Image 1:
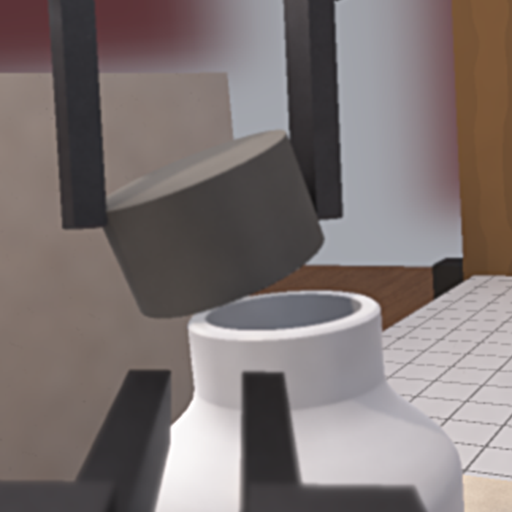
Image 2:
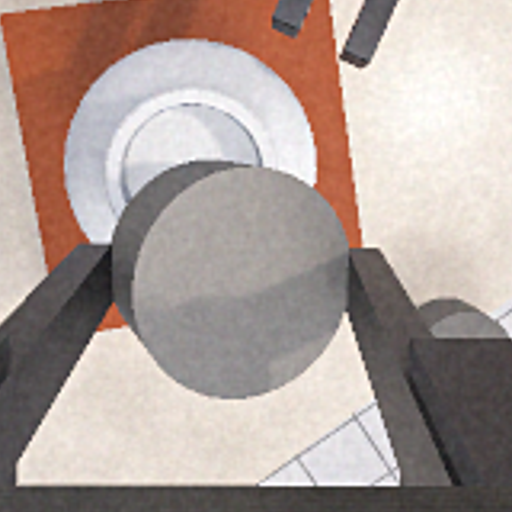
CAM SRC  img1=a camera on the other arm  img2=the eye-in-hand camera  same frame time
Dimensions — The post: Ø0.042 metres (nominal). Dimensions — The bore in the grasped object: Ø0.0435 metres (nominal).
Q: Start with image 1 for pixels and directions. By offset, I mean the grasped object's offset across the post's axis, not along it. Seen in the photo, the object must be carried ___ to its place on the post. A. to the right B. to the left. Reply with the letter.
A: A
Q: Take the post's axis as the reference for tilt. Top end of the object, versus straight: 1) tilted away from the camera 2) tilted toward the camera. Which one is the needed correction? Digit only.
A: 1
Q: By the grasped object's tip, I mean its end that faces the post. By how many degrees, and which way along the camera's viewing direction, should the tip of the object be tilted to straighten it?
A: 6° toward the camera
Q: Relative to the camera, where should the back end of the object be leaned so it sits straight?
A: Away from the camera
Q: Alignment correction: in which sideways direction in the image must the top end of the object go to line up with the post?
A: Right
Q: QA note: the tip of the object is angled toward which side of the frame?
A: Right
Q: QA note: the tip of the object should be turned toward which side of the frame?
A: Left
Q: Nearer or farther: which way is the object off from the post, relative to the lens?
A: Farther
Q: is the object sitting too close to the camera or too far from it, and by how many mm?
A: too far from the camera, 15.9 mm
